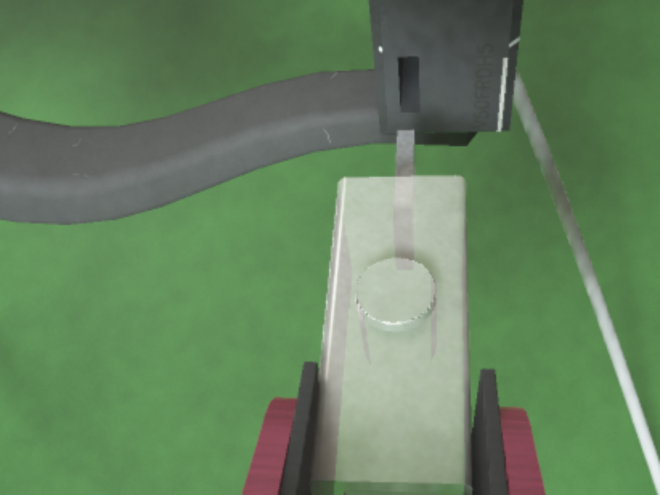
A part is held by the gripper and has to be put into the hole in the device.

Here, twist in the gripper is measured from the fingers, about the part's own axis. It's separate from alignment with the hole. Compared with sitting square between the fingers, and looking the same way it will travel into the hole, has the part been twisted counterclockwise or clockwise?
counterclockwise
